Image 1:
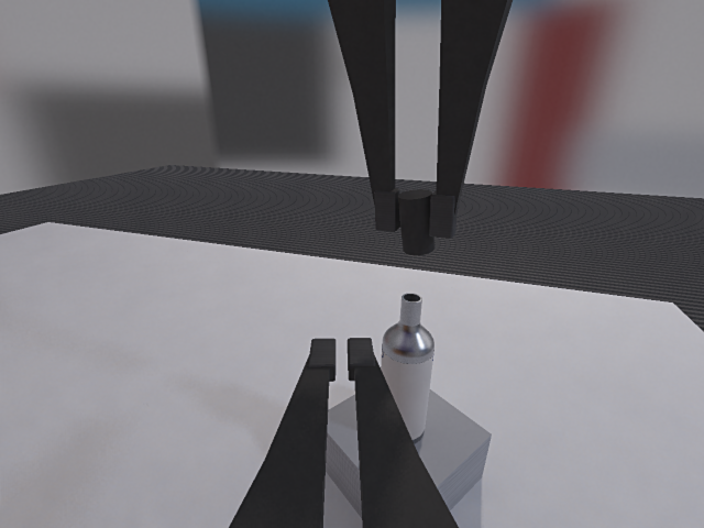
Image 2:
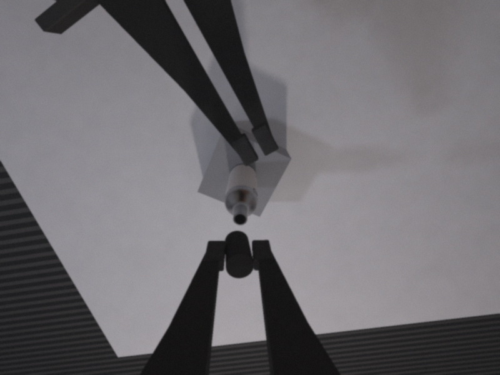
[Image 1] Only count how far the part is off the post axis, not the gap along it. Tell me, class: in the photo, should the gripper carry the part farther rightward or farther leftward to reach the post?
It should carry it farther leftward.
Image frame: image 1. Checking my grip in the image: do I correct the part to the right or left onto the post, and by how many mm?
Left, 1.2 mm
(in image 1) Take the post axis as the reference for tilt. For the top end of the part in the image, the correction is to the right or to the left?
right
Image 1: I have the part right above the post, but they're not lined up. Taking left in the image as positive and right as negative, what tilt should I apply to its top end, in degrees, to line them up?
-8°
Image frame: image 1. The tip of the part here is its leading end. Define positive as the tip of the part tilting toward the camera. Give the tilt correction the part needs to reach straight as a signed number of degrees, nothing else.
4
